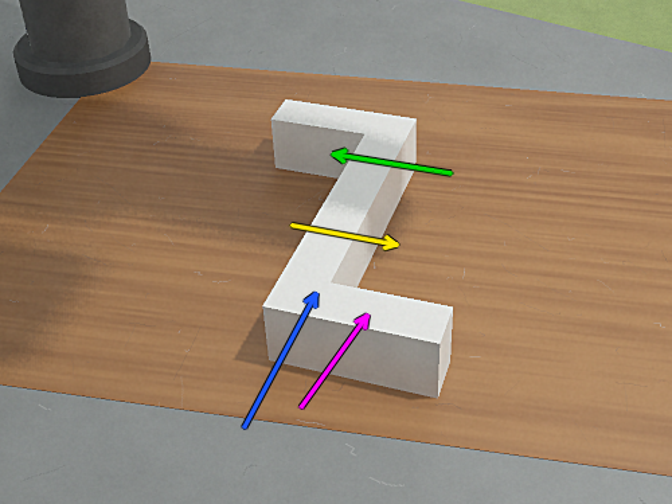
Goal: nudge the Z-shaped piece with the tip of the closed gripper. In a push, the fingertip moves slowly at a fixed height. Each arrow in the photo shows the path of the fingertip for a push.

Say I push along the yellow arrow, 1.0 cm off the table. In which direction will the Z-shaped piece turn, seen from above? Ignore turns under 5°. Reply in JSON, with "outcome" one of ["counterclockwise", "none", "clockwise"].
{"outcome": "none"}

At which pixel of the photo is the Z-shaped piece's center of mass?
(350, 226)

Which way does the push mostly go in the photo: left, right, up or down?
right
